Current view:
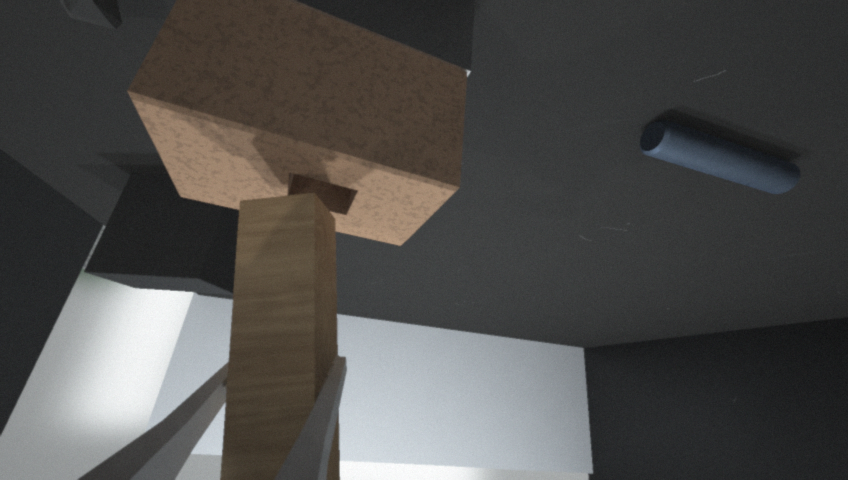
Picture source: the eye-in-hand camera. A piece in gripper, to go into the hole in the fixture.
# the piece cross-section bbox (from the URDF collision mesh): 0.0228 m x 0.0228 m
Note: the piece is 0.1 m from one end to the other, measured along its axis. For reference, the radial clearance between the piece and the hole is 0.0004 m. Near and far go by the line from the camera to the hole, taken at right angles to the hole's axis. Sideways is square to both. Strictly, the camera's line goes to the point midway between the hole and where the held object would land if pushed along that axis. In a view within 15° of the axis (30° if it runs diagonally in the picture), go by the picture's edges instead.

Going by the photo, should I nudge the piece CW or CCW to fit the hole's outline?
Nudge it 24° CW.

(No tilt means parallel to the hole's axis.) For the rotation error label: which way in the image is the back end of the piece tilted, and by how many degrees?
Right, 12°

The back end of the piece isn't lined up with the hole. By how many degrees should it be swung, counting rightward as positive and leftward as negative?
-12°

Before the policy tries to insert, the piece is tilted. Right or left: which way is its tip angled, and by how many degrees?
Left, 12 degrees

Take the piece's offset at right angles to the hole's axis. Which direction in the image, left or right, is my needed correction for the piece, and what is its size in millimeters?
Right, 8.2 mm

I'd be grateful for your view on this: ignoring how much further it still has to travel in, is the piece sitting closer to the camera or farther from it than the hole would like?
closer

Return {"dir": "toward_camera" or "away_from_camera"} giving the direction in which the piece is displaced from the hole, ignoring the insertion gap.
{"dir": "toward_camera"}

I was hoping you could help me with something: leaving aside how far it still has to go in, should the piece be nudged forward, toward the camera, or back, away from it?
back
